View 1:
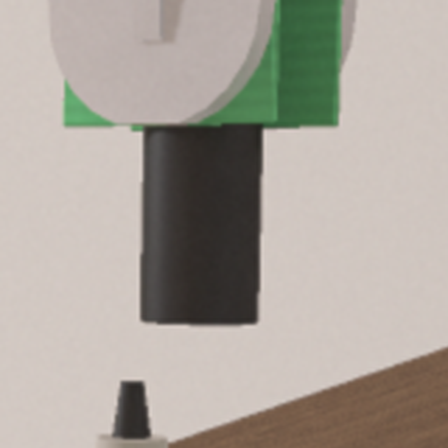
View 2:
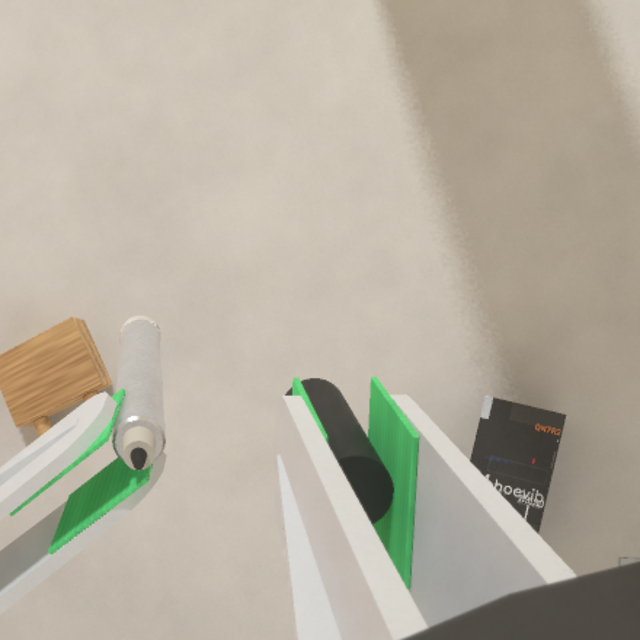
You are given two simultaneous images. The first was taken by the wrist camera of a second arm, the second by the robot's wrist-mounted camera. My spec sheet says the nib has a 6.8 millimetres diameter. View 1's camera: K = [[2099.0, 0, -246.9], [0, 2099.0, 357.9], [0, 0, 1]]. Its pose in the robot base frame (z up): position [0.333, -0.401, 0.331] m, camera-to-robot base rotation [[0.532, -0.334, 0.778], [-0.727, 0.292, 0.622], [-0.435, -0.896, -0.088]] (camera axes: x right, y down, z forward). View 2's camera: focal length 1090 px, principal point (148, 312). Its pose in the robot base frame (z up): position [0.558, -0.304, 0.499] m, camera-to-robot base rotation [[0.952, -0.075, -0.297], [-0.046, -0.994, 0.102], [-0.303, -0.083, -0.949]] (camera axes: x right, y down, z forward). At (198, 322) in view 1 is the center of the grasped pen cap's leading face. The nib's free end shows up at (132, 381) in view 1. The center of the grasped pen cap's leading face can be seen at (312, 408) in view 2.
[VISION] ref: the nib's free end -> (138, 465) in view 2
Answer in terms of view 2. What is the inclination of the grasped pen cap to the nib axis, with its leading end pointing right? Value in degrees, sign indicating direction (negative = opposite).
-1
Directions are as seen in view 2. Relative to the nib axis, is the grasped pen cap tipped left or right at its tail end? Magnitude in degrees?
1 degree right
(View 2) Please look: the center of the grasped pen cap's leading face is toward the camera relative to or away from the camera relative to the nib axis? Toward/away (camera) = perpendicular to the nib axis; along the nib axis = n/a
Toward
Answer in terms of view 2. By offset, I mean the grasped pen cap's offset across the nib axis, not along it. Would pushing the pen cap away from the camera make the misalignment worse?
No
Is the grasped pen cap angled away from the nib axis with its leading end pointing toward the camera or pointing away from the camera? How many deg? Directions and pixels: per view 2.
0 degrees
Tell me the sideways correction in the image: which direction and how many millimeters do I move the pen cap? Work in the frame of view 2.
Left, 34.3 mm
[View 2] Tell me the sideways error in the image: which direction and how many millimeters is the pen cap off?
Right, 34.3 mm
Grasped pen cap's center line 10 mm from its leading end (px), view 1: (200, 224)
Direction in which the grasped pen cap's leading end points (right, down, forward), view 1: [-0.01, 1.00, 0.07]
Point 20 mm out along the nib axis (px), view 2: (138, 508)
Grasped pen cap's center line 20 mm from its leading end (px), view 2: (332, 447)
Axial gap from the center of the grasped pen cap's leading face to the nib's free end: 3.1 mm
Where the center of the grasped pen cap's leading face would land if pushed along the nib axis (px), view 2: (310, 402)
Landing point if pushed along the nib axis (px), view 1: (198, 353)
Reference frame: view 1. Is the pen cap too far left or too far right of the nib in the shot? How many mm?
Right, 6.0 mm
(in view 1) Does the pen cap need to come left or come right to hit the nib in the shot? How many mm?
Left, 6.0 mm
